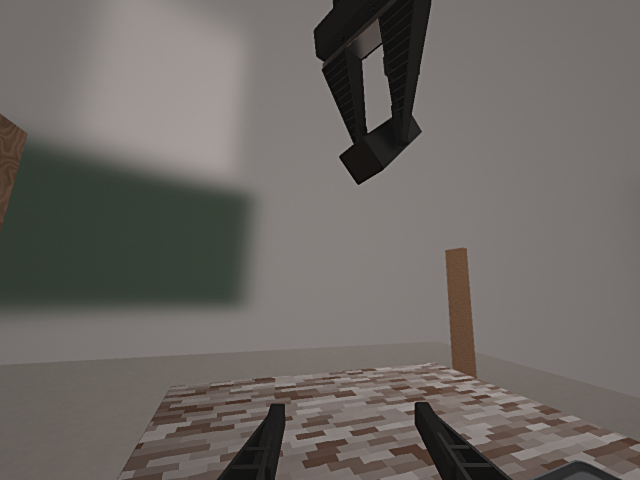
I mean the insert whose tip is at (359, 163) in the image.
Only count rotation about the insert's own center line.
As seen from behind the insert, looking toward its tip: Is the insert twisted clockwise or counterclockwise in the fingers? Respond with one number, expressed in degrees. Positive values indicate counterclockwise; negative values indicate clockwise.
-9.8
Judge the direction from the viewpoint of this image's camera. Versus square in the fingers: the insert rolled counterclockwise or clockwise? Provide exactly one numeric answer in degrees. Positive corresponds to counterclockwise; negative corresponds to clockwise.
+9.8
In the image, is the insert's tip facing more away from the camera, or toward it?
toward
